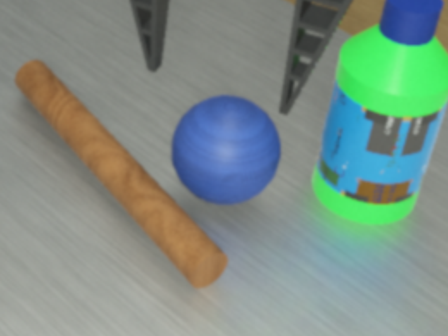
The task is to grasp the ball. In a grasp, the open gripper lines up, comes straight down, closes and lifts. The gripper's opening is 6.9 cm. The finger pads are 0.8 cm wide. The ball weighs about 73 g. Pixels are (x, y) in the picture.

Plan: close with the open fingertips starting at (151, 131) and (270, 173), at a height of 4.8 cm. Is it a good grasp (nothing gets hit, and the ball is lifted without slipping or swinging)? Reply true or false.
false
